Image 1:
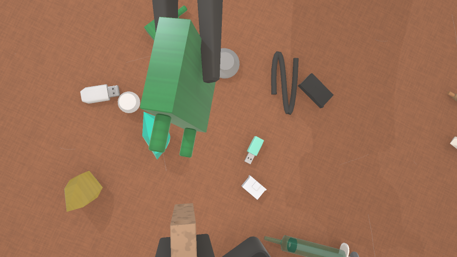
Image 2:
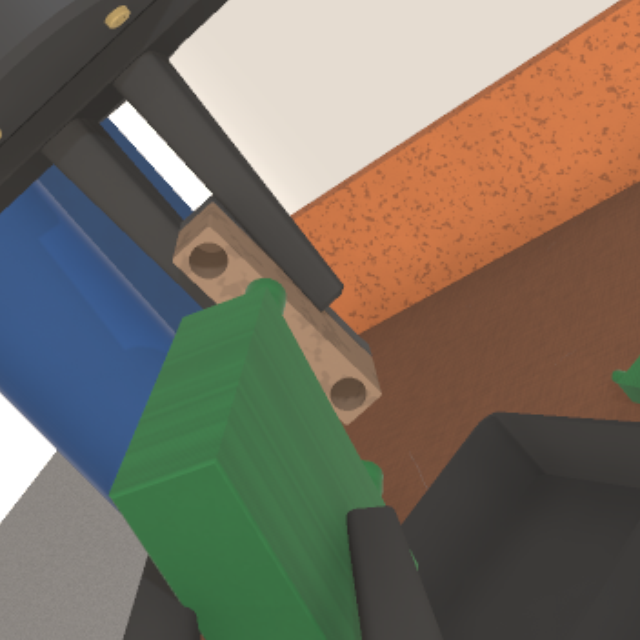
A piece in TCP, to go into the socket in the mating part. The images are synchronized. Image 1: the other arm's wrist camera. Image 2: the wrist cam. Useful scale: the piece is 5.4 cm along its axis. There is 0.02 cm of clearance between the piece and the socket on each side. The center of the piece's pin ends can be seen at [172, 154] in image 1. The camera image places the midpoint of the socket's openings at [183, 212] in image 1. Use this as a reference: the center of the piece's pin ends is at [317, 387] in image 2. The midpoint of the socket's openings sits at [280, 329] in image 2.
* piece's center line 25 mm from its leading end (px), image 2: [300, 487]
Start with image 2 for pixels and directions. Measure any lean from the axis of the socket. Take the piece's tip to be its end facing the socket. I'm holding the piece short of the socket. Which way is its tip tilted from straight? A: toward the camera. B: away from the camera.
A
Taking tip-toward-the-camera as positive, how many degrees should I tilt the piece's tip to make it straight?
-8 degrees
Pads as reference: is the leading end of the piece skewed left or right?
right
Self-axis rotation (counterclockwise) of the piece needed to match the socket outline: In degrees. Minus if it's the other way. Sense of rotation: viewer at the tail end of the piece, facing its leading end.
18
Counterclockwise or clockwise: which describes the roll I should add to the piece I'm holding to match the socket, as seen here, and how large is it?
Counterclockwise, 18°.
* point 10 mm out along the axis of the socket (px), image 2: [281, 350]
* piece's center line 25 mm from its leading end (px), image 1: [182, 103]
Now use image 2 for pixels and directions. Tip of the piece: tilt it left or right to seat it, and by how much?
Left by 10°
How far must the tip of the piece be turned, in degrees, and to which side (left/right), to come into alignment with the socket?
10 degrees, left
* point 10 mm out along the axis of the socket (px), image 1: [182, 190]
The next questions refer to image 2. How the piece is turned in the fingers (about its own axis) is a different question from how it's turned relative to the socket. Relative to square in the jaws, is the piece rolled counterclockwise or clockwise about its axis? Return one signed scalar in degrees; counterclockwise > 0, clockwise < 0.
23
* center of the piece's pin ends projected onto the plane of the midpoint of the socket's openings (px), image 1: [174, 211]
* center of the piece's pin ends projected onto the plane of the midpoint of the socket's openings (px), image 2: [309, 326]
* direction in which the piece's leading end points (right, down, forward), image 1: [-0.17, 0.98, -0.12]
